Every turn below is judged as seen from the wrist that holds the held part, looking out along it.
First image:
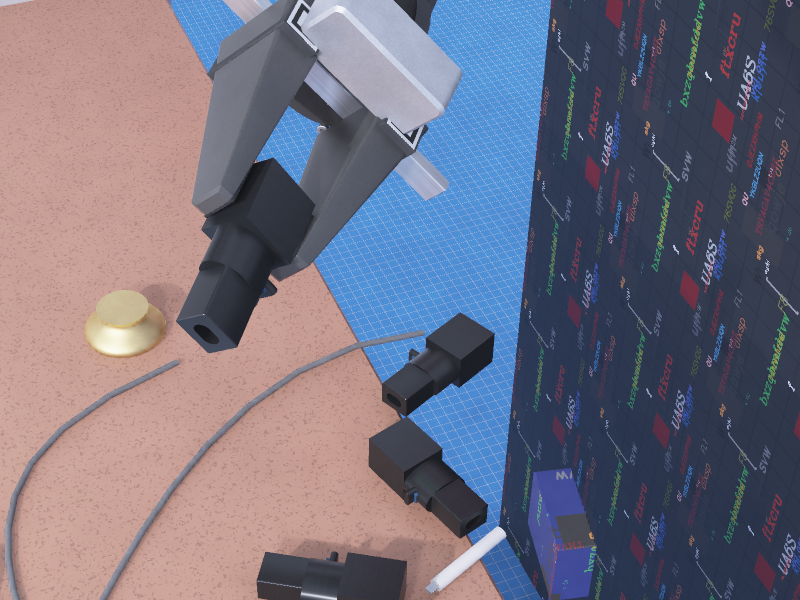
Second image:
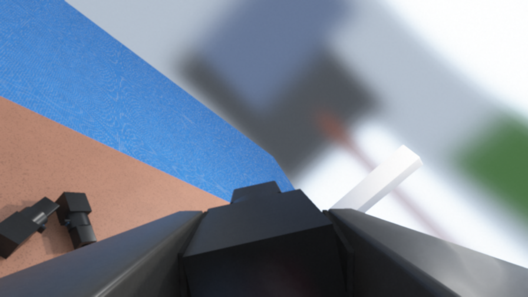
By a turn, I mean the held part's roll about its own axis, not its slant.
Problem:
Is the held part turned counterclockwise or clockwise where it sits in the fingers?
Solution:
Counterclockwise
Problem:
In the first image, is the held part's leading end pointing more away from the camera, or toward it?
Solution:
Toward
